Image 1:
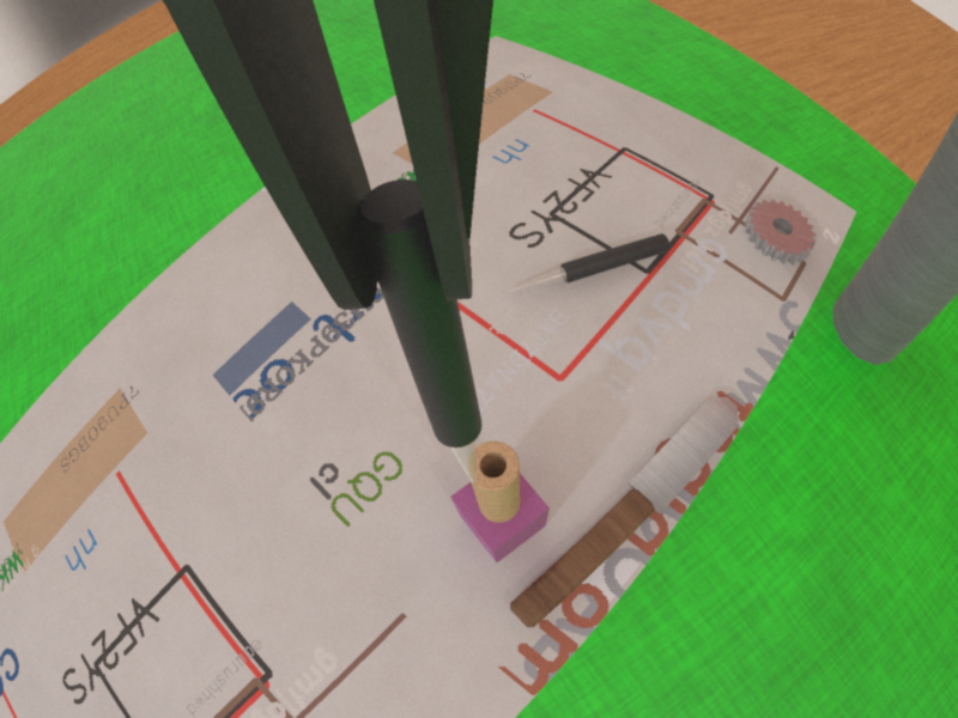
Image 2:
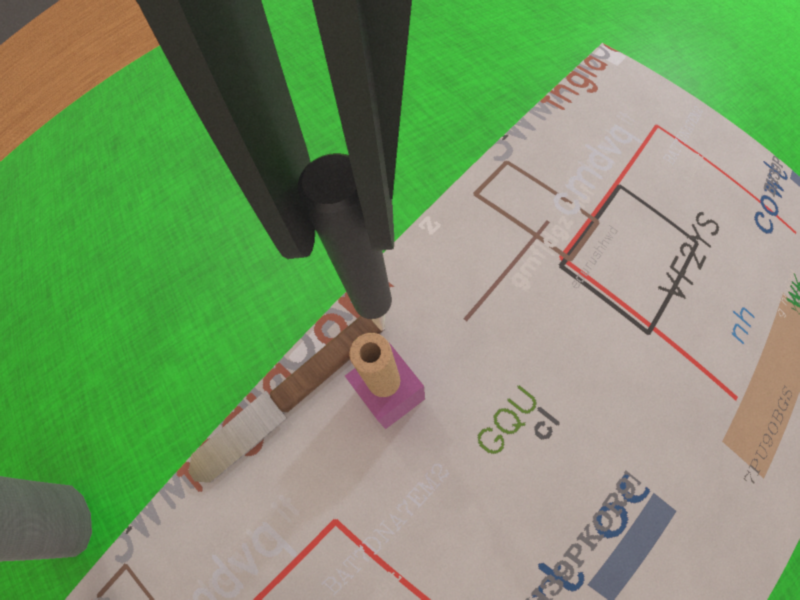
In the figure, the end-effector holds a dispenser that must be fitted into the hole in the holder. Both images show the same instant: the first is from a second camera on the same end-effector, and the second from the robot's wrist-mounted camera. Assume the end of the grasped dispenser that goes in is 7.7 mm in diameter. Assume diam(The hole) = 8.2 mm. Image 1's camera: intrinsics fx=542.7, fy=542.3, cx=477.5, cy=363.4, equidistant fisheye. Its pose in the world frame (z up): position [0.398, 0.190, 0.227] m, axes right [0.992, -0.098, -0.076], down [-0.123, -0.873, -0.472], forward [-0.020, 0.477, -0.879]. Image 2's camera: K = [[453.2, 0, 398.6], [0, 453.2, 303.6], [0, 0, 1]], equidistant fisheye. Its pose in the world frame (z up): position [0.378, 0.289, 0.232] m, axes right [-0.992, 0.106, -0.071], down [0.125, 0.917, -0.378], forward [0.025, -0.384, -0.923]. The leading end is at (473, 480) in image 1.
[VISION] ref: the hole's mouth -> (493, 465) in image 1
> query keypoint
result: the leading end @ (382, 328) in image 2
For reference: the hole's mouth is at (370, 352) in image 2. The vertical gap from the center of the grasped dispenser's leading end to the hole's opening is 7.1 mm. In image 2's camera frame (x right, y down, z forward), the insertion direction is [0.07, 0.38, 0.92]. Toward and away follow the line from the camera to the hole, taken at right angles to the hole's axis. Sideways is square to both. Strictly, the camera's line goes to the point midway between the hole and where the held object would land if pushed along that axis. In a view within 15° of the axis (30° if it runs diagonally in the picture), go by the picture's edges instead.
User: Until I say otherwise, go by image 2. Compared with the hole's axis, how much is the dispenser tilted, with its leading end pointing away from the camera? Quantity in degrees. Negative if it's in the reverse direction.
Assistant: +5.7

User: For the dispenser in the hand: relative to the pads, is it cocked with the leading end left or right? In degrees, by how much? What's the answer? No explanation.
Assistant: Left, 1.2 degrees

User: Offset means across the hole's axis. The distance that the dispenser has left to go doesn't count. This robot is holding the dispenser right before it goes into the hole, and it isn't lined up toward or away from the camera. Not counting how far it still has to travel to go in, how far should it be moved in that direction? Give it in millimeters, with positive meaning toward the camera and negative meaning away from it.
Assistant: +4.6 mm

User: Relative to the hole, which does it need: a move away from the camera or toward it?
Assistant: toward
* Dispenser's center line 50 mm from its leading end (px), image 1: (447, 390)
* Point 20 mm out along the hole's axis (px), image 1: (489, 442)
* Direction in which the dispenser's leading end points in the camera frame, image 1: [0.10, 0.55, 0.83]
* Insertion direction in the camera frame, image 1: [0.08, 0.47, 0.88]
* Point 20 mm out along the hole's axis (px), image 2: (362, 335)
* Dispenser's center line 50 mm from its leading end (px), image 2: (366, 282)
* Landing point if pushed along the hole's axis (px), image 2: (384, 334)
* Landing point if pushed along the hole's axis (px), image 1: (475, 487)
